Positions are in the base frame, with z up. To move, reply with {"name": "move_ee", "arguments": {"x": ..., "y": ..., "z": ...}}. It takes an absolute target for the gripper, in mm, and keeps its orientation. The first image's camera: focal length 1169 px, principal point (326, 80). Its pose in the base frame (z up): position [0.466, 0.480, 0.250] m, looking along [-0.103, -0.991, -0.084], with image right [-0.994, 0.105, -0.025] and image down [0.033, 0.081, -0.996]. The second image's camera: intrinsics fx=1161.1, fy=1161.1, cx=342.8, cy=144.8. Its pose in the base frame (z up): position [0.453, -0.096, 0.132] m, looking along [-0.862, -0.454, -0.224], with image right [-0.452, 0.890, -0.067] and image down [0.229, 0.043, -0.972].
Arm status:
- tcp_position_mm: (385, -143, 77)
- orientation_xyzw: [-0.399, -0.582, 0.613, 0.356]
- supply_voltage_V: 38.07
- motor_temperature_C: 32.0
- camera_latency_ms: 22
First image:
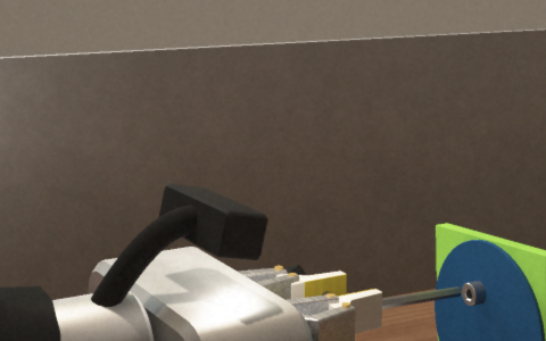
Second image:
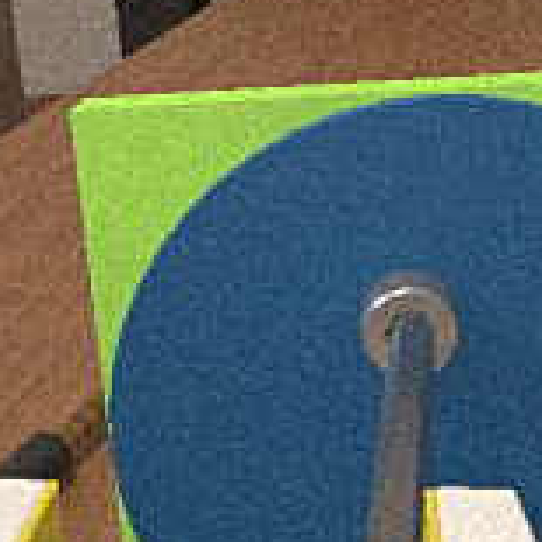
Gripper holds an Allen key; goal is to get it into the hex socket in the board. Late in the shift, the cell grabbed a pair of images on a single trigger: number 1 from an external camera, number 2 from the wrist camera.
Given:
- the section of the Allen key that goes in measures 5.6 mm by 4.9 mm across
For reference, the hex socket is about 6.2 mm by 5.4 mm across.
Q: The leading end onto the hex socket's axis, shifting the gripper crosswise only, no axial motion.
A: {"name": "move_ee", "arguments": {"x": 385, "y": -143, "z": 74}}
